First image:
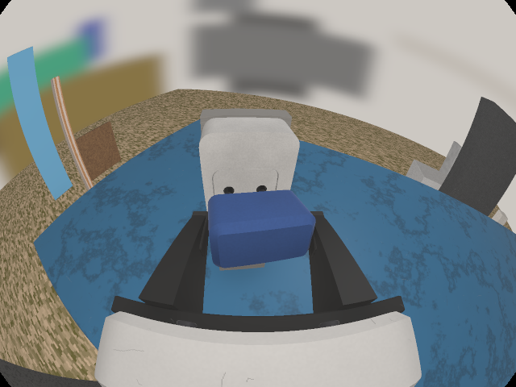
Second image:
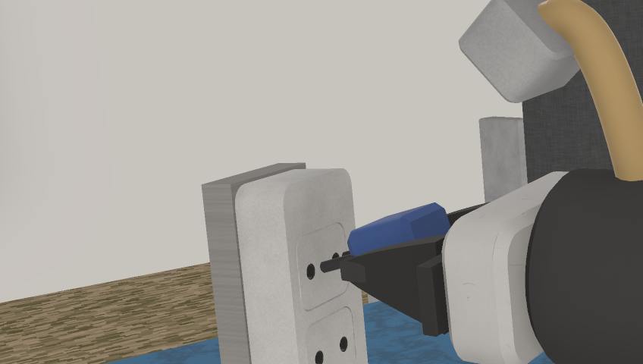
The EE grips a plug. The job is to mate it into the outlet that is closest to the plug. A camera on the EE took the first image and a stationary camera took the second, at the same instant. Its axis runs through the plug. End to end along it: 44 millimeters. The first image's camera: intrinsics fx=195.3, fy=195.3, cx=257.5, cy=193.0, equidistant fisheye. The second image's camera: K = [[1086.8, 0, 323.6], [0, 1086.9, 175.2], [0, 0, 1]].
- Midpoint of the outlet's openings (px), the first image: (245, 190)
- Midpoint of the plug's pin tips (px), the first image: (244, 193)
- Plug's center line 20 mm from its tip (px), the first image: (252, 212)
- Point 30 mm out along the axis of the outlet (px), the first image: (251, 231)
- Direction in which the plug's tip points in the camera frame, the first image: [-0.23, -0.44, 0.87]
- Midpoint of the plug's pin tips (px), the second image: (333, 262)
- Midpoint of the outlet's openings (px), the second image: (323, 265)
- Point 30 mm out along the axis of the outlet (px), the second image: (390, 268)
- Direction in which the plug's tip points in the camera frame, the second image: [-0.84, 0.27, 0.48]
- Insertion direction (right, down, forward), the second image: [-0.85, 0.01, 0.53]
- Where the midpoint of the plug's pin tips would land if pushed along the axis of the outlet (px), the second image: (322, 262)
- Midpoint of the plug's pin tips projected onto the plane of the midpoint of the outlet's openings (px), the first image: (244, 187)

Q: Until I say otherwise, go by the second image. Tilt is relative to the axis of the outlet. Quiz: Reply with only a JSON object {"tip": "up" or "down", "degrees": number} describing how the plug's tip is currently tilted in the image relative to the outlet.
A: {"tip": "down", "degrees": 15}

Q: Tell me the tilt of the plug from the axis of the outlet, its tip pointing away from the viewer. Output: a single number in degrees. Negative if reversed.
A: -1
